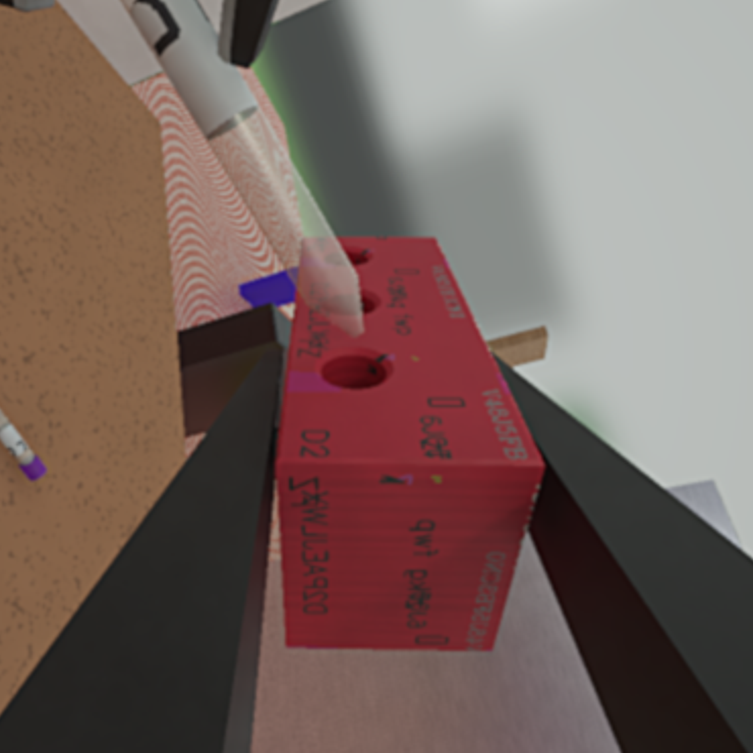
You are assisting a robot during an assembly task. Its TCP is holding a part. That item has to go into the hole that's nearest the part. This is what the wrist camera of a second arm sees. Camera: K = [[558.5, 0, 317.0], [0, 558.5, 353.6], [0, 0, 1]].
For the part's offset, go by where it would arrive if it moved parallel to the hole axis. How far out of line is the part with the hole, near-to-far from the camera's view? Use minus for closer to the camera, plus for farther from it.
+5.4 mm

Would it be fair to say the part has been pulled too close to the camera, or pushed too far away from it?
pushed

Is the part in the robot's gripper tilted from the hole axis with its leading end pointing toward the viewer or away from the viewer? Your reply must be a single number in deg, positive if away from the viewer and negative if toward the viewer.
-12

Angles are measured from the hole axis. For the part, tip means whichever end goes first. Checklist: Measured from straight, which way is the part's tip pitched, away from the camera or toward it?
The tip is pitched 12° toward the camera.

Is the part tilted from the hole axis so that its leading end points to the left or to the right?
Right

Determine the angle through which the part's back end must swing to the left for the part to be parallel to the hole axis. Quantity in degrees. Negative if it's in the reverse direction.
-32
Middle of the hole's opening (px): (353, 366)
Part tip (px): (357, 333)
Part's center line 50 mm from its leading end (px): (195, 61)
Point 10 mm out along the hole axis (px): (356, 314)
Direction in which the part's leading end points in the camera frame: [0.51, 0.82, 0.25]
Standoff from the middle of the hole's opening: 3.4 mm
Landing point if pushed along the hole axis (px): (357, 350)
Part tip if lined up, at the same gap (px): (354, 349)
